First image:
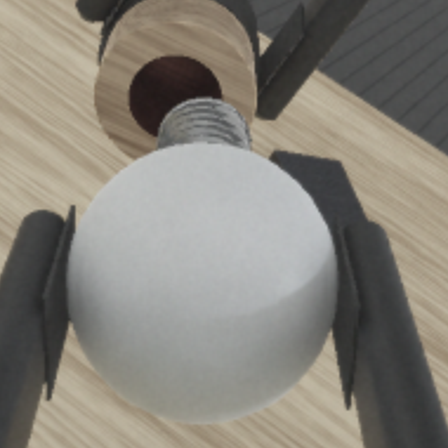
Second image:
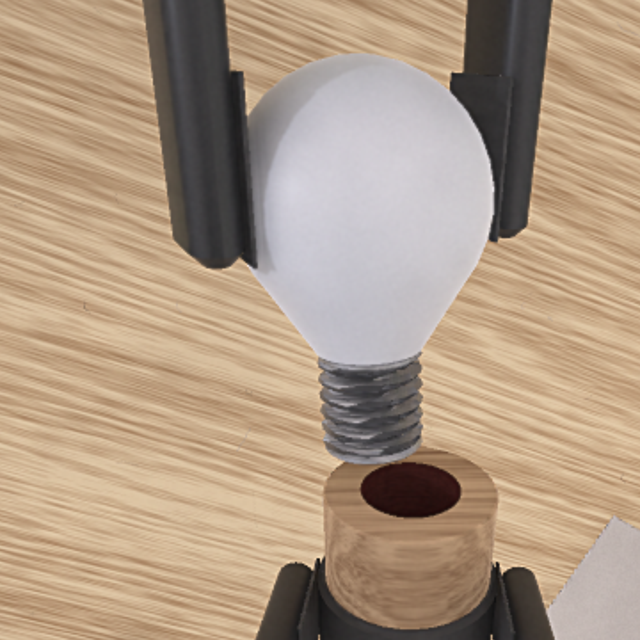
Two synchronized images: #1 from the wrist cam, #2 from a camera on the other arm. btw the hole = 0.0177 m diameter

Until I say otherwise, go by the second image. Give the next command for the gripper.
Tilt the grasped part's back end 3° right and 4° closer to the camera, pivoting on its leading end. Move the grasped part 6.6 mm right. Then slide it straight in.
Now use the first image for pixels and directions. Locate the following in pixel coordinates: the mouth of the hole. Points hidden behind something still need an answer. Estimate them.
(175, 99)
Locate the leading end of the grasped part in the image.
(204, 136)
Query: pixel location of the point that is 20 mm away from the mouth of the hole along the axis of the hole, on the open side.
(169, 147)
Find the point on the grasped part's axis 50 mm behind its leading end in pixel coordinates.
(201, 333)
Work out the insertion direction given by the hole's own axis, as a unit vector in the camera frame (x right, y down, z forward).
[0.01, -0.35, 0.94]
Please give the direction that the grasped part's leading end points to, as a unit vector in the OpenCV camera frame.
[0.00, -0.42, 0.91]
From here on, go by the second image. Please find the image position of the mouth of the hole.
(410, 488)
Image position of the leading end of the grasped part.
(373, 443)
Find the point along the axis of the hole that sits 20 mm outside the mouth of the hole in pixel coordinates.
(414, 384)
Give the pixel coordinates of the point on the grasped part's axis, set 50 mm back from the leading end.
(358, 119)
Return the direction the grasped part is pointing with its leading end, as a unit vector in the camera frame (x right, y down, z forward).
[0.02, 0.91, 0.41]
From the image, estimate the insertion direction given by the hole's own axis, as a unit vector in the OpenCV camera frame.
[-0.03, 0.88, 0.47]
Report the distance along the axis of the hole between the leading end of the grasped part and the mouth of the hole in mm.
8.7 mm
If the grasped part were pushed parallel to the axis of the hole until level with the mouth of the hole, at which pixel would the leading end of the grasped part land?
(373, 487)
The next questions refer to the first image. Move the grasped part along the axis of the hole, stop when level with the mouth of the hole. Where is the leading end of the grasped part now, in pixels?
(204, 116)
